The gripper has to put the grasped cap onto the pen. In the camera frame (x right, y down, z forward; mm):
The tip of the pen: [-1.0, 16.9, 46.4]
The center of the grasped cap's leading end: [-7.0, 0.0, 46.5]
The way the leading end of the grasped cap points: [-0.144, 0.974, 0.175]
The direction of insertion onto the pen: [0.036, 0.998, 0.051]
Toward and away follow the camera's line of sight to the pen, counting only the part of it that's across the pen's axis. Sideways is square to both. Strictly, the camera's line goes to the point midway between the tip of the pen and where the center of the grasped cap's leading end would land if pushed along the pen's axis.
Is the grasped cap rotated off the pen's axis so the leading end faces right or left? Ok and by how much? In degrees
10° left
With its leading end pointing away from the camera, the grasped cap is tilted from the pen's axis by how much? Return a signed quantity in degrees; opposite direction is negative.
8
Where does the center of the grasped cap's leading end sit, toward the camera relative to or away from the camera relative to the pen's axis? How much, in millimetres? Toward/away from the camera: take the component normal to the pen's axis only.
1.4 mm away
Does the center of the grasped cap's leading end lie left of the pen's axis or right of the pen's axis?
Left
